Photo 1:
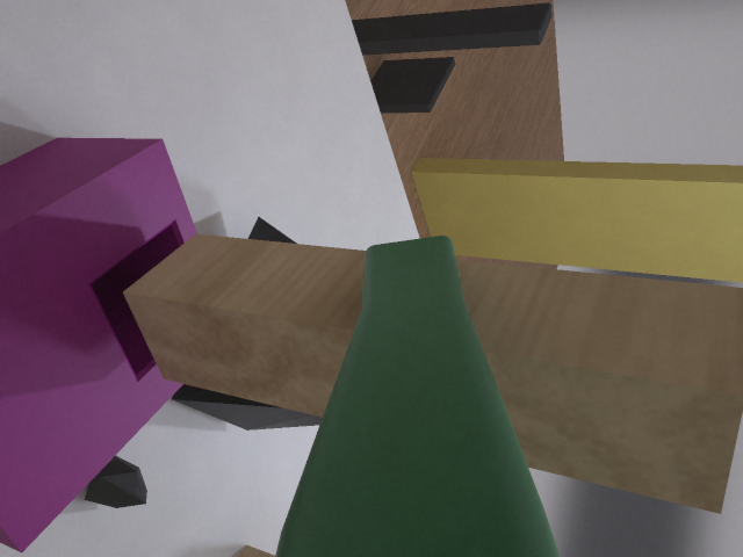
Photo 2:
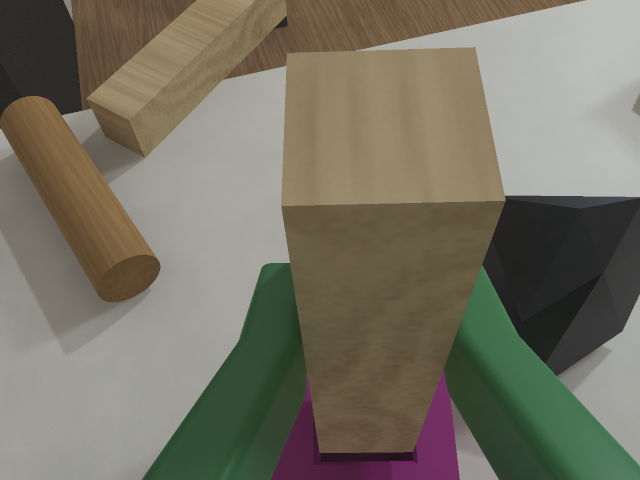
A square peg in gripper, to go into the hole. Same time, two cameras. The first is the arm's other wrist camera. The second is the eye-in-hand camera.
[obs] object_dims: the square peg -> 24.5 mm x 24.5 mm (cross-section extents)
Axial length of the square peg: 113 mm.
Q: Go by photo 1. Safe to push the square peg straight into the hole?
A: Yes. It's lined up and straight, so push it straight in.
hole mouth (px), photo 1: [156, 299]
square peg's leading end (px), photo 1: [180, 305]
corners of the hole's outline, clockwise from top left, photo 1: [93, 284], [174, 224], [207, 310], [139, 376]
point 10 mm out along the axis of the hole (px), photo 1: [188, 304]
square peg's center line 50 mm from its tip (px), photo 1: [369, 337]
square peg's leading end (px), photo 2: [364, 406]
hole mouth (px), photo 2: [363, 412]
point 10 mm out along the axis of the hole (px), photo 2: [364, 401]
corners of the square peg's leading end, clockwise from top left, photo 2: [319, 364], [405, 363], [412, 452], [319, 453]
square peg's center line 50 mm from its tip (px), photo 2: [369, 332]
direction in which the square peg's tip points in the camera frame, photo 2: [0.04, 0.53, 0.85]
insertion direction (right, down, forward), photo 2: [0.04, 0.53, 0.85]
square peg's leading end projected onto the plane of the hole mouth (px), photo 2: [363, 415]
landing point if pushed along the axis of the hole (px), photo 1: [155, 301]
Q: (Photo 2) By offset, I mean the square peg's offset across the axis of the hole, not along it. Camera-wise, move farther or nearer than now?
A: Farther
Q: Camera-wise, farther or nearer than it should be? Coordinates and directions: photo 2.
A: Nearer
